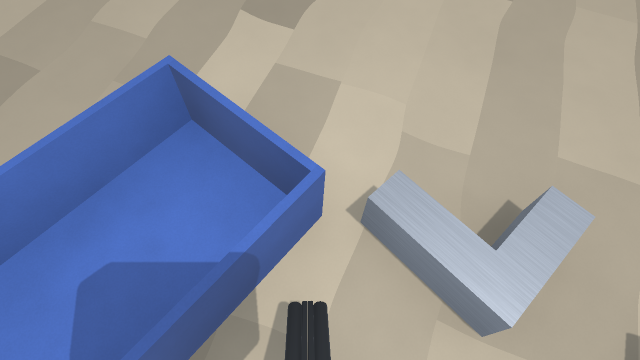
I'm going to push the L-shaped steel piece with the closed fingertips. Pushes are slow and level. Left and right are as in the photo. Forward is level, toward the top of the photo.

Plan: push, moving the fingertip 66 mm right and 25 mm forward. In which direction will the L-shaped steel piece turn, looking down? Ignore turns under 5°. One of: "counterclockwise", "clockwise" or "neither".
neither
